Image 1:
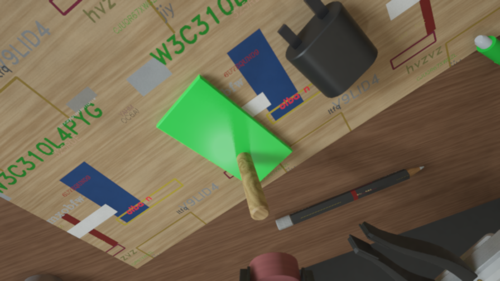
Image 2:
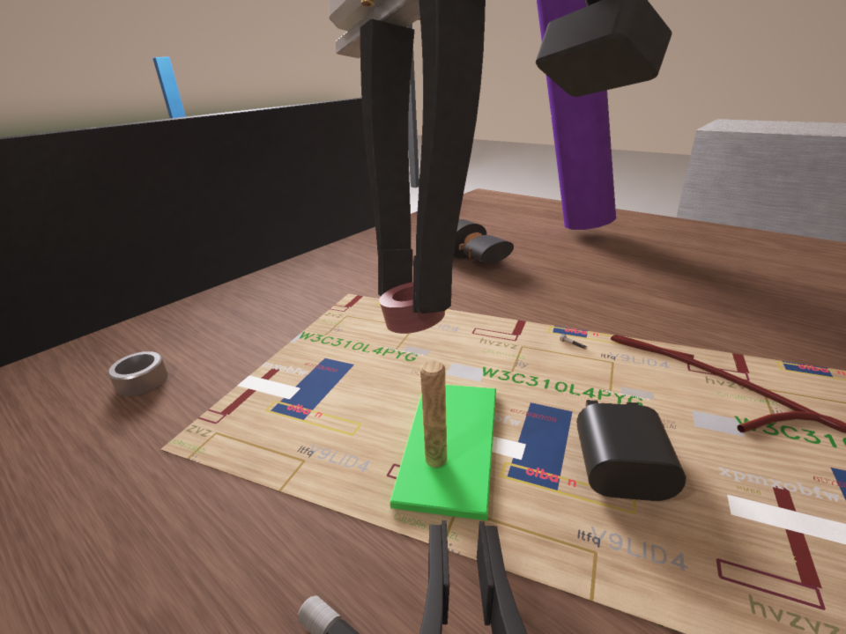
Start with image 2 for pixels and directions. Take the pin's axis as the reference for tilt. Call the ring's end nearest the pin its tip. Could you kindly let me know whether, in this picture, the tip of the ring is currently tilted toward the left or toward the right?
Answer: The tip is tilted toward the right.
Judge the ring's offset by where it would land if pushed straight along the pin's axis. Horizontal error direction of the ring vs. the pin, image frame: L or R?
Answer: L
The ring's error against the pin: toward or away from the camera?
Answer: Toward
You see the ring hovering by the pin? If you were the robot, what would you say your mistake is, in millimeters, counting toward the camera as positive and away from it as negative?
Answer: +4.9 mm
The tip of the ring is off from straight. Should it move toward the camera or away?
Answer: away
